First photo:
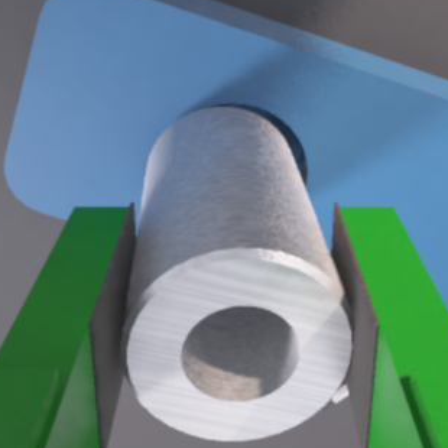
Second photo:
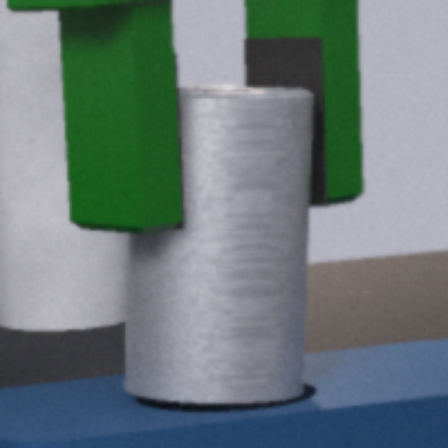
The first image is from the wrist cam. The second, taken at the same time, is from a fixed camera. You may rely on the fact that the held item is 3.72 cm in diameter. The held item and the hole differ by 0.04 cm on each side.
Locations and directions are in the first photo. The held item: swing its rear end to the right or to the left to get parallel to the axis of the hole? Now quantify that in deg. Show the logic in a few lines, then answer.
Tip at (220, 176)
50 mm back along its center line: (235, 305)
If it were straight, that would be at (214, 302)
The difference has a component of 20.5 px to the right
At about 5.77 px/mm, that's 20.5 / 5.77 = 3.6 mm
Its rear end leans asin(3.6 / 50) = 4° that way, so its tip points to the left
=> 4° left
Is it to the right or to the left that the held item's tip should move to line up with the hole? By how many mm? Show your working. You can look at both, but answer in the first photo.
Tip at (220, 176), hole at (233, 174)
Gap along the axis ≈ 1.5 mm
Pushed straight in, it lands at (221, 173)
Its miss has a component of 12.2 px to the left
Scale that way ≈ 3.94 px/mm
Offset = 12.2 / 3.94 = 3.1 mm
=> 3.1 mm right
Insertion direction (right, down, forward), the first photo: [0.00, -0.31, 0.95]
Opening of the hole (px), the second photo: (225, 394)
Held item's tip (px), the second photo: (213, 389)
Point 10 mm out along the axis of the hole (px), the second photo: (224, 347)
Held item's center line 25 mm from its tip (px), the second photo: (217, 270)
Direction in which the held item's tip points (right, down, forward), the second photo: [0.00, 0.98, 0.20]
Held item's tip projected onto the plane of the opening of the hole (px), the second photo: (214, 396)
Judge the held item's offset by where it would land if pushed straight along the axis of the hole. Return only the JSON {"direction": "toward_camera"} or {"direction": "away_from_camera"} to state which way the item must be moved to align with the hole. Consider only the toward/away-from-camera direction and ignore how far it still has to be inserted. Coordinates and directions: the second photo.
{"direction": "away_from_camera"}
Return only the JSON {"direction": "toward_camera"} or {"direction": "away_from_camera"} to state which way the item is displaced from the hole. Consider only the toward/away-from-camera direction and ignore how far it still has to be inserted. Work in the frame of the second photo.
{"direction": "toward_camera"}
